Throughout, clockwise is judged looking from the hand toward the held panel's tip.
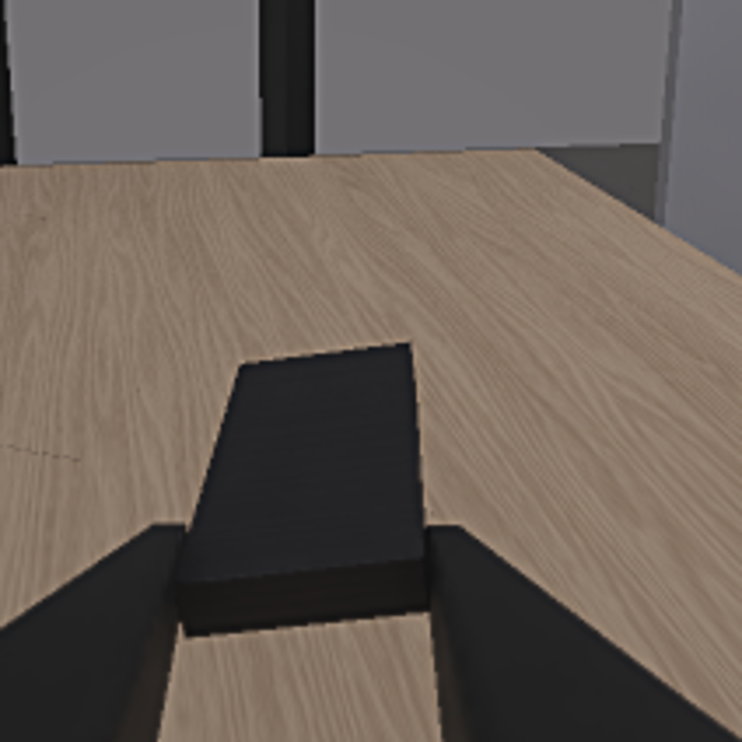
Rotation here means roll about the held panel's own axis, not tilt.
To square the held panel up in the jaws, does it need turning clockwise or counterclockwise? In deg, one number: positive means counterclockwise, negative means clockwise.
-8

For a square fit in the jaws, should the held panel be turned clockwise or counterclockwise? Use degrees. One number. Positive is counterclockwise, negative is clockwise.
-8

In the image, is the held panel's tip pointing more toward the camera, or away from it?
Away
